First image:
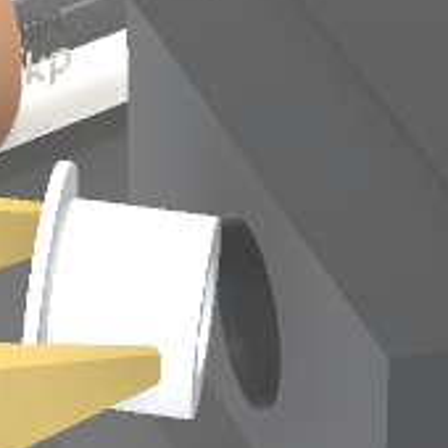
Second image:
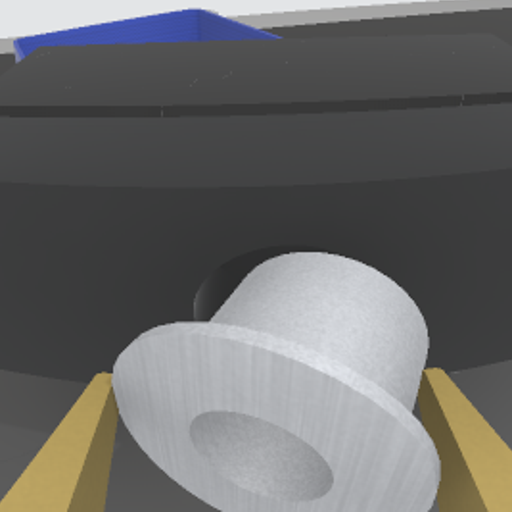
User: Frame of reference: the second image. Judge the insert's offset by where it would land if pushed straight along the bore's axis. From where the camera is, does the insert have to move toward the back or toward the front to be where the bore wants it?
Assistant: back
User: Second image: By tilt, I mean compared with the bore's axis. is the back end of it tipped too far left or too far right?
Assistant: left
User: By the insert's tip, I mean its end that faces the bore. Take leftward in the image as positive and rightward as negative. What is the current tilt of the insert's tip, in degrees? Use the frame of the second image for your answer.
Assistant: -24°
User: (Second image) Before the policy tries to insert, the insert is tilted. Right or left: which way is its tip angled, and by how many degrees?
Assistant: Right, 24 degrees
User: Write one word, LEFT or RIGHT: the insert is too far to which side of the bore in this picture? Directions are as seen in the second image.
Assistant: RIGHT
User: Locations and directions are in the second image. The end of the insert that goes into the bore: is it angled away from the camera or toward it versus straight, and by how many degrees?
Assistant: Away from the camera, 8°
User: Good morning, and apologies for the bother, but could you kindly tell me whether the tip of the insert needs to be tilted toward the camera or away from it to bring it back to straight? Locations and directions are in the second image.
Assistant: Toward
